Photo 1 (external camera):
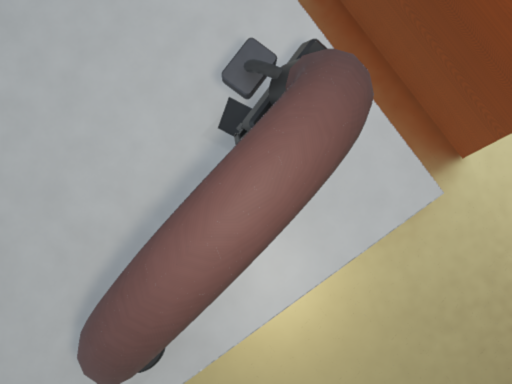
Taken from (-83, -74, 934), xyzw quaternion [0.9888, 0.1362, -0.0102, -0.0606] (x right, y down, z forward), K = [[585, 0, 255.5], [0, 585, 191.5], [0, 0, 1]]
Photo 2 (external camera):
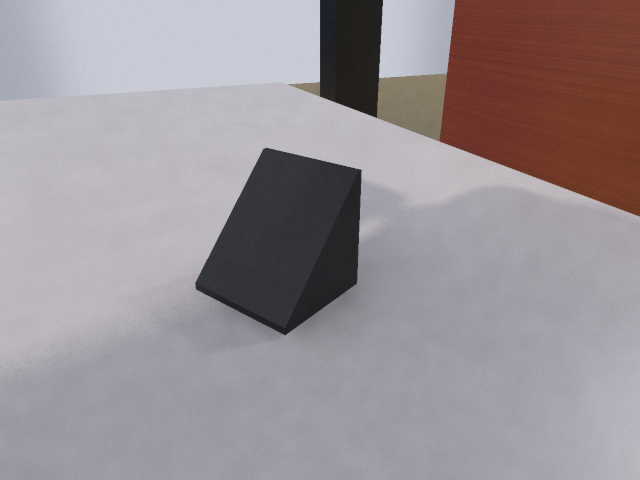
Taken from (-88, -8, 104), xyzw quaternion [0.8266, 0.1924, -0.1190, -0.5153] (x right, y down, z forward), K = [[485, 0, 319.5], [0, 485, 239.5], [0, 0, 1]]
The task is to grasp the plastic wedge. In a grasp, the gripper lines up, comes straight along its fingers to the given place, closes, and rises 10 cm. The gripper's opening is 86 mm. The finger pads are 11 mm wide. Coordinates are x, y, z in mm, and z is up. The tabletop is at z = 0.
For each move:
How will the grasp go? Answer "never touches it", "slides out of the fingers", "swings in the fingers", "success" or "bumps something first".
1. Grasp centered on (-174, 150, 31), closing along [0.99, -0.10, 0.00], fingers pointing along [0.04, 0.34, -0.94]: success
